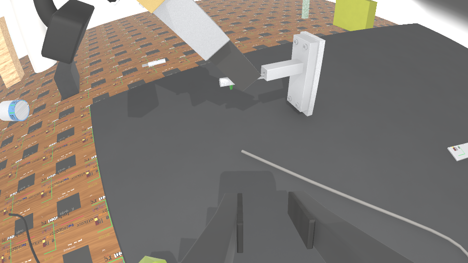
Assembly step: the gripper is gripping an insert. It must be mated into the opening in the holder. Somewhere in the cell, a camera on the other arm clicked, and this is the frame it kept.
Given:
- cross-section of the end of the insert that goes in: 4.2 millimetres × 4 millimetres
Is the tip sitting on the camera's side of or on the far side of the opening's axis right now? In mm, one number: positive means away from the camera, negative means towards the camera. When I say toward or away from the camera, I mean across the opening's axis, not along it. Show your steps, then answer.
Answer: Tip at (263, 76), opening at (263, 73)
Gap along the axis ≈ 1.3 mm
Pushed straight in, it lands at (264, 75)
Its miss has a component of 0.4 px towards the camera
Scale that way ≈ 0.52 px/mm
Offset = 0.4 / 0.52 = 0.8 mm
Answer: -0.8
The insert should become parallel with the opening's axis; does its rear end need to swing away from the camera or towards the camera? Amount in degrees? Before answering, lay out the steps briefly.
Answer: If it were straight, the insert would be seen about 63° from end-on
It's seen about 70° from end-on
Its rear end leans 70 - 63 = 7° away from the camera, so its tip points towards the camera
Answer: 7 deg towards
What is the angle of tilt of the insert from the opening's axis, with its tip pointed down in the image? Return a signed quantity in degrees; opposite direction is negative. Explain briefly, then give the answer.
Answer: Tip at (263, 76)
30 mm back along its center line: (230, 80)
If it were straight, that would be at (232, 83)
The difference has a component of 2.9 px up in the image
At about 1.18 px/mm, that's 2.9 / 1.18 = 2.5 mm
Its rear end leans asin(2.5 / 30) = 5° that way, so its tip points down in the image
Answer: 5
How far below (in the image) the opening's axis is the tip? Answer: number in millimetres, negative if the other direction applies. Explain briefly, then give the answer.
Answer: Tip at (263, 76), opening at (263, 73)
Gap along the axis ≈ 1.3 mm
Pushed straight in, it lands at (264, 75)
Its miss has a component of 2.6 px down in the image
Scale that way ≈ 1.13 px/mm
Offset = 2.6 / 1.13 = 2.3 mm
Answer: 2.3
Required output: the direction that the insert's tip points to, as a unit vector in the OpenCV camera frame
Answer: [0.96, -0.19, 0.18]
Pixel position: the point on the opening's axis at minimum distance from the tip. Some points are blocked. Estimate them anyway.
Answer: (262, 73)
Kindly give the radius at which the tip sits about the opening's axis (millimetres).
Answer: 2.4
